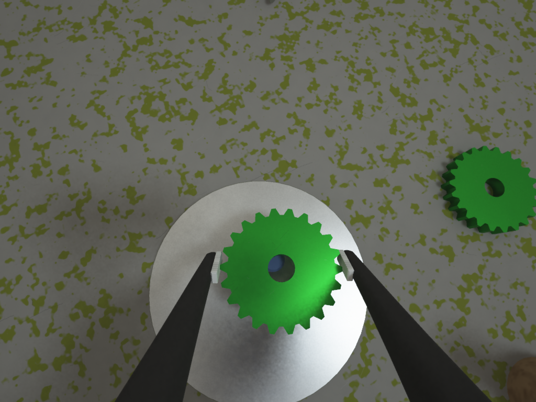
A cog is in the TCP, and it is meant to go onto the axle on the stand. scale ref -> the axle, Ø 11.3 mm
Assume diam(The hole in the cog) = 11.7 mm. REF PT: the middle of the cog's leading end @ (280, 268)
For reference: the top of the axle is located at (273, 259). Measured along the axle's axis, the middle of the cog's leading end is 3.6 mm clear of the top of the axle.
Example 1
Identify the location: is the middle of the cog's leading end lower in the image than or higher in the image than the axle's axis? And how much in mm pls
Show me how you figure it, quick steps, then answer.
Leading end at (280, 268), axle at (273, 259)
Gap along the axis ≈ 3.6 mm
Pushed straight on, it lands at (279, 268)
Its miss has a component of 9.0 px down in the image
Scale that way ≈ 2.18 px/mm
Offset = 9.0 / 2.18 = 4.1 mm
=> 4.1 mm lower
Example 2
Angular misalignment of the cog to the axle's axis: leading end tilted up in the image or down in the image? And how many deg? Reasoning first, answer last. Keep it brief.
Leading end at (280, 268)
10 mm back along its center line: (281, 268)
If it were straight, that would be at (281, 268)
The difference has a component of 0.2 px up in the image
At about 2.44 px/mm, that's 0.2 / 2.44 = 0.1 mm
Its rear end leans asin(0.1 / 10) = 1° that way, so its leading end points down in the image
=> 1° down
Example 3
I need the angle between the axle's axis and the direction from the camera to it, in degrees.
3
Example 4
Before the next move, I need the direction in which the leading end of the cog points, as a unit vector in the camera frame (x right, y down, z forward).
[-0.02, 0.25, 0.97]
